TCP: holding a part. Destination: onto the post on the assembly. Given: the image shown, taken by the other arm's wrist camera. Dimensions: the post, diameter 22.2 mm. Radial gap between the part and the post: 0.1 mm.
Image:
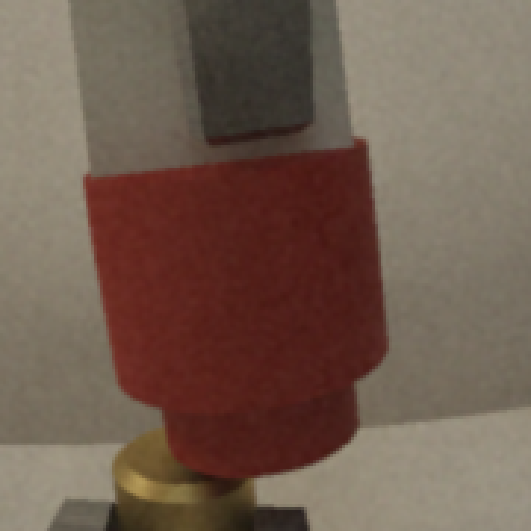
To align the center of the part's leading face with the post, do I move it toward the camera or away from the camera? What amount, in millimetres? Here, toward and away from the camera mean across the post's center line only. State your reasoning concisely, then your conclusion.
Leading end at [263, 432], post at [182, 452]
Gap along the axis ≈ 4.0 mm
Pushed straight on, it lands at [264, 454]
Its miss has a component of 4.3 px toward the camera
Scale that way ≈ 3.32 px/mm
Offset = 4.3 / 3.32 = 1.3 mm
So: 1.3 mm away

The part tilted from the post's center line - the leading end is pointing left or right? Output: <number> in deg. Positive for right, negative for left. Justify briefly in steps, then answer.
Leading end at [263, 432]
30 mm back along its center line: [235, 241]
If it were straight, that would be at [261, 243]
The difference has a component of 24.8 px left
At about 7.13 px/mm, that's 24.8 / 7.13 = 3.5 mm
Its tail end leans asin(3.5 / 30) = 7° that way, so its leading end points right
So: 7

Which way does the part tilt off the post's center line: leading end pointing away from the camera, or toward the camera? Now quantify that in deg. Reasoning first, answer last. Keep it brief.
If it were straight, the part would be seen about 60° from end-on
It's seen about 65° from end-on
Its tail end leans 65 - 60 = 5° away from the camera, so its leading end points toward the camera
So: 5° toward
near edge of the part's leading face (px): [269, 477]
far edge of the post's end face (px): [184, 424]
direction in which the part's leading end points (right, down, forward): [0.12, 0.99, 0.09]
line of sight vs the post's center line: 59°
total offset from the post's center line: 12.5 mm
